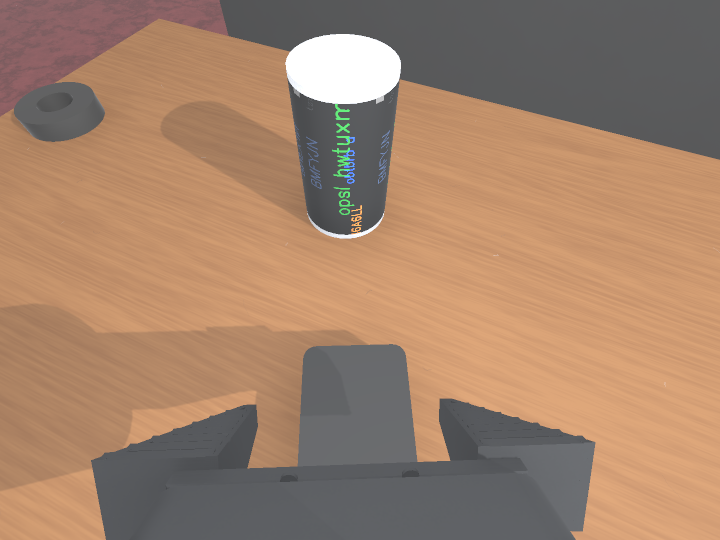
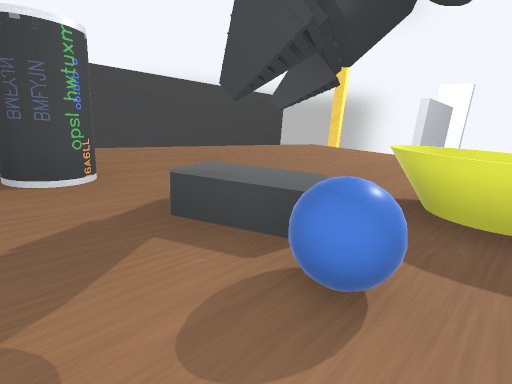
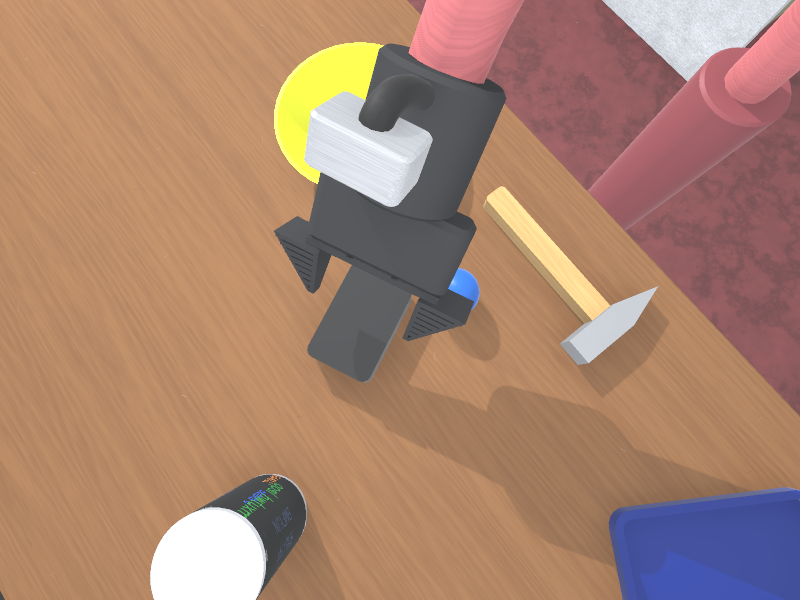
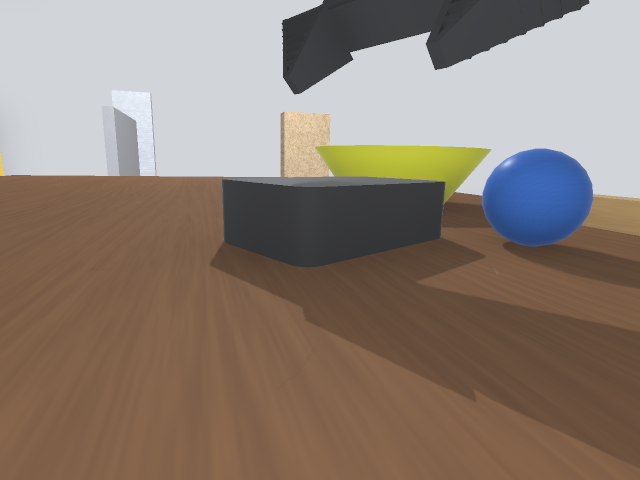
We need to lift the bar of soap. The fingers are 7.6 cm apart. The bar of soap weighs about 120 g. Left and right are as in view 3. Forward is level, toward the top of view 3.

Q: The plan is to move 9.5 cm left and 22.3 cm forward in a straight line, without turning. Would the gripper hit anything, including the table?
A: No
